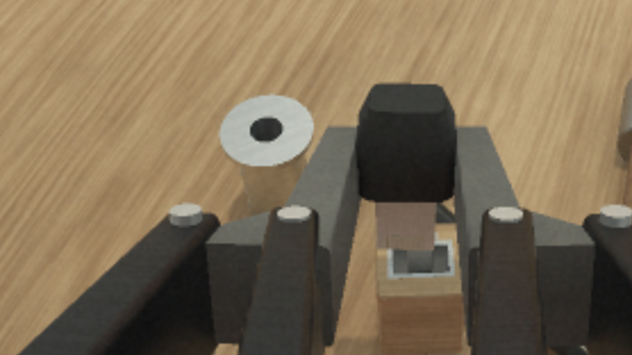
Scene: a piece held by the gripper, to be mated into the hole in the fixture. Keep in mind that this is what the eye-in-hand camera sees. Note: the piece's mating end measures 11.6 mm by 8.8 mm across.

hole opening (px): (420, 259)
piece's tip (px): (405, 239)
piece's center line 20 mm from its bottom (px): (406, 162)
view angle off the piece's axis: 46.4°
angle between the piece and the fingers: 70.1°
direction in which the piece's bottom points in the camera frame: [-0.02, 0.85, 0.52]
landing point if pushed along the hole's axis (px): (406, 275)

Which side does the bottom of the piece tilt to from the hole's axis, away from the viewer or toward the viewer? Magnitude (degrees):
toward, 12.6°

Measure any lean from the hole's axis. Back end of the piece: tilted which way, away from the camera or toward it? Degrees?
Away from the camera, 12.6°

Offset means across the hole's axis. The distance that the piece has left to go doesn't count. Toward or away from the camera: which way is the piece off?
Toward the camera
